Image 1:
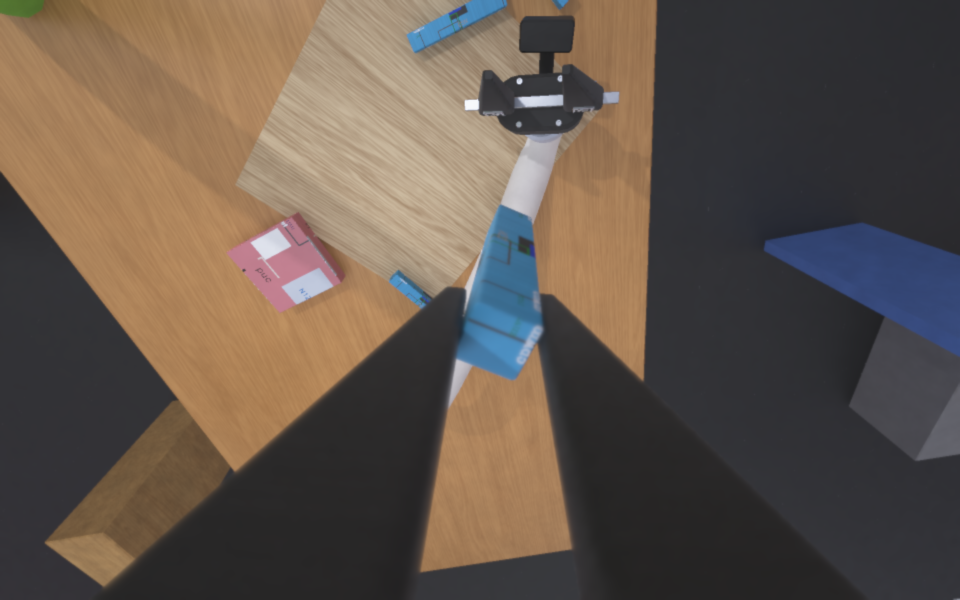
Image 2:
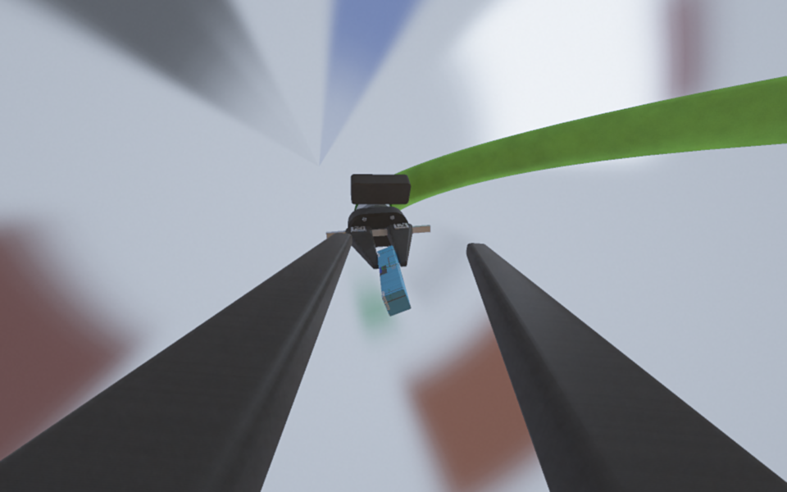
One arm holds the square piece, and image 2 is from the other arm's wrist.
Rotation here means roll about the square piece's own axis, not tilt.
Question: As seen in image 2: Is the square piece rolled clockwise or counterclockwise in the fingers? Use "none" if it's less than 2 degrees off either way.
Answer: counterclockwise

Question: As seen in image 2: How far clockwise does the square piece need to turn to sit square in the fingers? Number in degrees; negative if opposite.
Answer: 18
